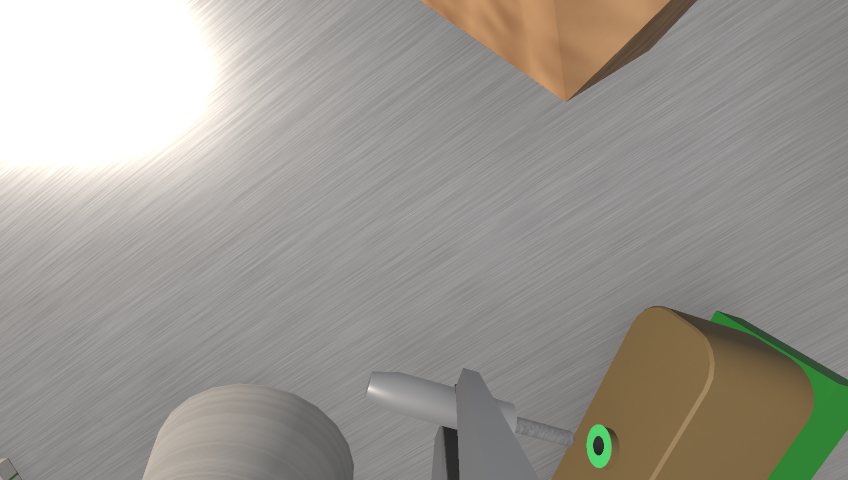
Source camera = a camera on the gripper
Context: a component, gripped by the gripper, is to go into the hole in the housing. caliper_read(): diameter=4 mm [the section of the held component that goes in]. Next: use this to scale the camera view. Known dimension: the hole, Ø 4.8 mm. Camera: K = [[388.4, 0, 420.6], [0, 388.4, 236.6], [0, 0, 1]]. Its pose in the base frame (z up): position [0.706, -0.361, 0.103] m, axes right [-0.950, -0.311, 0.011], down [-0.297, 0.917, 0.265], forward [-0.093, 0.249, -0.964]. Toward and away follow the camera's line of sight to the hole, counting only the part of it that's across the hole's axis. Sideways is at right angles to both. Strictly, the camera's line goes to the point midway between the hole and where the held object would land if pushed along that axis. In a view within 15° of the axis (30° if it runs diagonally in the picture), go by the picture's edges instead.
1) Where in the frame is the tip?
(571, 439)
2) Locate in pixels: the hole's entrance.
(598, 445)
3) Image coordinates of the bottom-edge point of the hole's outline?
(597, 455)
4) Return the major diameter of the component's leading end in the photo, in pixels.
11 px
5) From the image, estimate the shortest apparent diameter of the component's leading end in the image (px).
6 px
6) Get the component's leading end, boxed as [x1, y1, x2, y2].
[568, 433, 574, 445]
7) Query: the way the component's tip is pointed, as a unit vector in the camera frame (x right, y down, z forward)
[0.95, 0.30, 0.09]
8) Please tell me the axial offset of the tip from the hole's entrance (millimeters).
7.9 mm
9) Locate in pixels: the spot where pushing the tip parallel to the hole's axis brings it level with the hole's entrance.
(598, 446)
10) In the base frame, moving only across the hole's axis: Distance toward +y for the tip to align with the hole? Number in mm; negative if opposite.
-0.3
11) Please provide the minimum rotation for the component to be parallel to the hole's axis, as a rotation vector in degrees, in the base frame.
[0, 0, 0]
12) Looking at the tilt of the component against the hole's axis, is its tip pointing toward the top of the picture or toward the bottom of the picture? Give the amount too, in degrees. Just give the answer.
0 degrees
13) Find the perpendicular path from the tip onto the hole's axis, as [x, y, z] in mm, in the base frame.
[0.0, -0.3, -0.1]
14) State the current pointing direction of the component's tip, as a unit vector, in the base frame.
[-1.00, 0.00, 0.00]
